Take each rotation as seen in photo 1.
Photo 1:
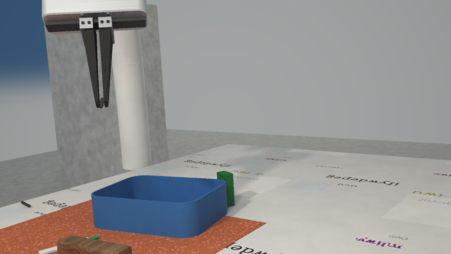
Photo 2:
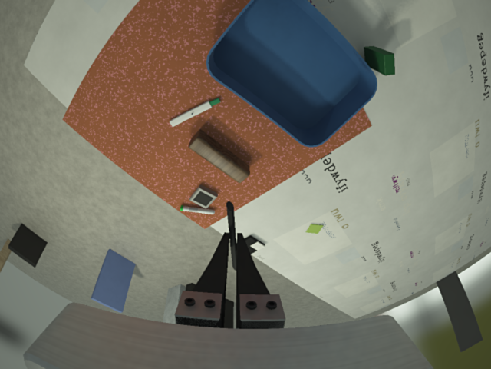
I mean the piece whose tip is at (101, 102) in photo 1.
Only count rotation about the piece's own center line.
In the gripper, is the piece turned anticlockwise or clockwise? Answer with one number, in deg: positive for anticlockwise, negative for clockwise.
-16
